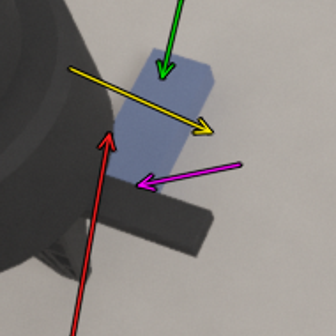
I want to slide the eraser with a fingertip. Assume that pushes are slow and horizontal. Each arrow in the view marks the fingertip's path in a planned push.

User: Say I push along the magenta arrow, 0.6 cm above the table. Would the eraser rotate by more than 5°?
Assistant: Yes
